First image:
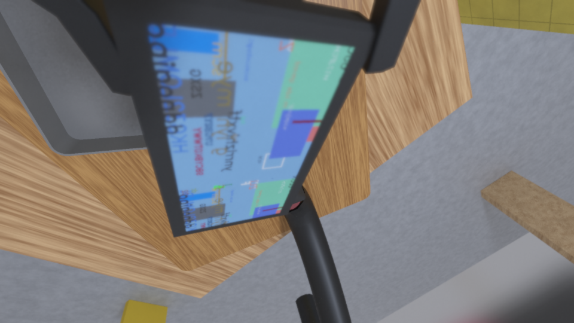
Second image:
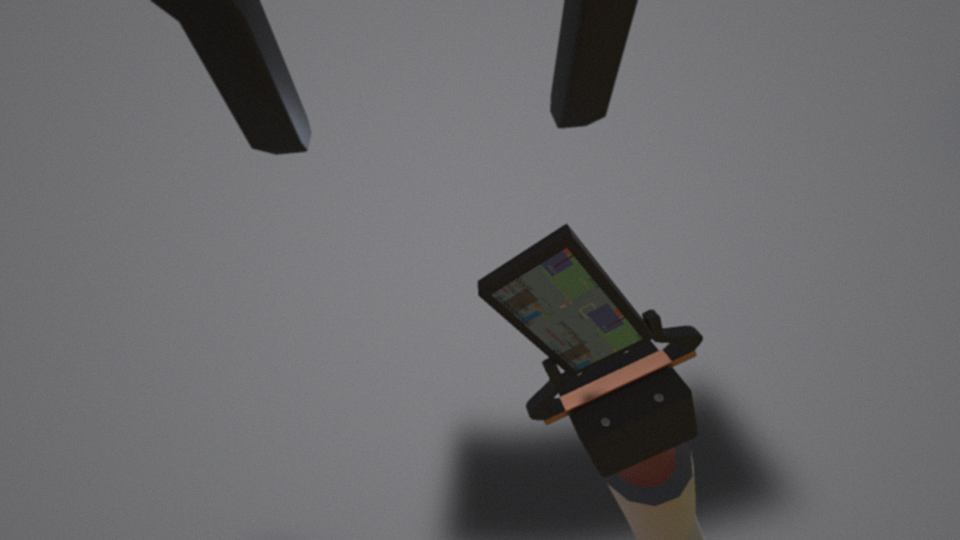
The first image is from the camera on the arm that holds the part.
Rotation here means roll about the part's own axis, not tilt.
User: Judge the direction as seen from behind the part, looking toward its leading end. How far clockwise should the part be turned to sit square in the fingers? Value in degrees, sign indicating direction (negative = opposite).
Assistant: +11
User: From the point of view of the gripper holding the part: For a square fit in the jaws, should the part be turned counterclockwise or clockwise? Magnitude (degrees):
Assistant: Clockwise, 11°
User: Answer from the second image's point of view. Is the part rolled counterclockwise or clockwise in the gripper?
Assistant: Clockwise
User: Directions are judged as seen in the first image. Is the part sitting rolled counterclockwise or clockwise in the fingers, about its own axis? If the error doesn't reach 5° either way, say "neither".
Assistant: Counterclockwise
